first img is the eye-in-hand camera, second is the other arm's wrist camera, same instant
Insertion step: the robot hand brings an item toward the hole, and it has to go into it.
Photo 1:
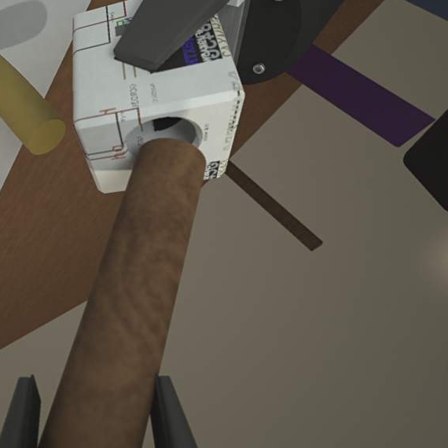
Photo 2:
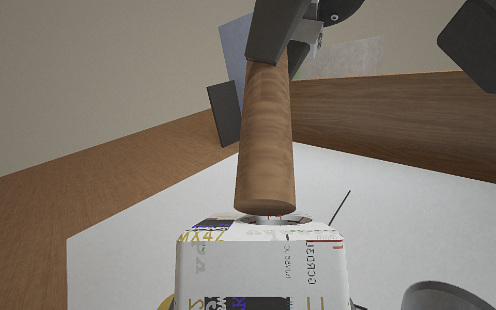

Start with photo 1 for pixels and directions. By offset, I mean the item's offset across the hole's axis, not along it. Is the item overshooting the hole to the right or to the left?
right
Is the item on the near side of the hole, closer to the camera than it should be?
No
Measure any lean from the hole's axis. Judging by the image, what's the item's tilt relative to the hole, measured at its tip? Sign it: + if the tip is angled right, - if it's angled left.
20.2°
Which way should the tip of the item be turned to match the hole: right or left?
Left
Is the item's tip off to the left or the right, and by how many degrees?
The right, 20.2°
